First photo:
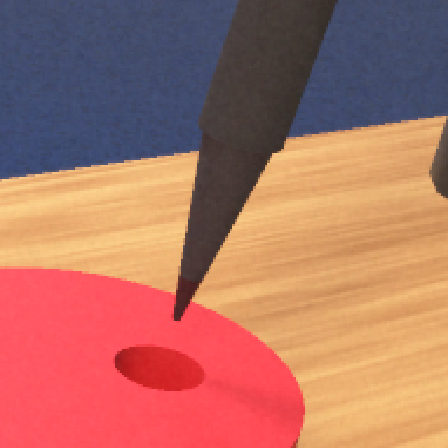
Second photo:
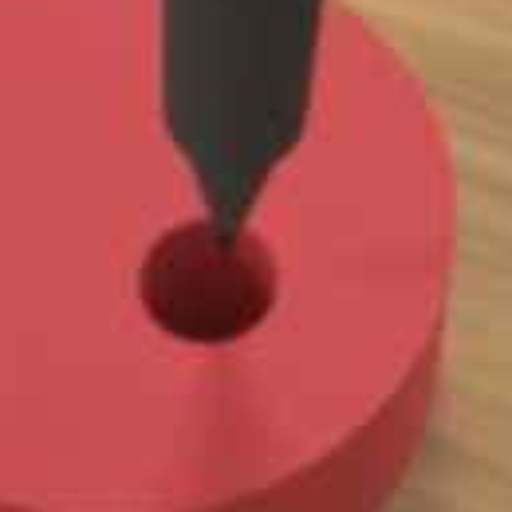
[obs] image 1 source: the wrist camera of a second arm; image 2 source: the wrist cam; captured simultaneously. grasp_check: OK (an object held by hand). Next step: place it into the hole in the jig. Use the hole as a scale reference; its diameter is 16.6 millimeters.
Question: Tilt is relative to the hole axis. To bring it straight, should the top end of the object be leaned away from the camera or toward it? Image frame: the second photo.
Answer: Lean it 5 degrees away from the camera.
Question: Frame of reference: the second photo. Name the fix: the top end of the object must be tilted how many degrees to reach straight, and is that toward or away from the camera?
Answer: 5 degrees away from the camera
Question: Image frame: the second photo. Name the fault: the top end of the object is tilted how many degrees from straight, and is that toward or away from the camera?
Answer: 5 degrees toward the camera
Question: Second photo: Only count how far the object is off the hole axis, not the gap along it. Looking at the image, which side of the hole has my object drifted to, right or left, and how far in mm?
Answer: Right, 2.2 mm
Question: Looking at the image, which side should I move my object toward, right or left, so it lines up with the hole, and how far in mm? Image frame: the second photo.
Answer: Left, 2.2 mm
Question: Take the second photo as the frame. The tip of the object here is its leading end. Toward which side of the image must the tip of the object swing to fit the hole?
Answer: Right
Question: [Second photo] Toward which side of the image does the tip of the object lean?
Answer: Left
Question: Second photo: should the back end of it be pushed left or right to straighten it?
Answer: left
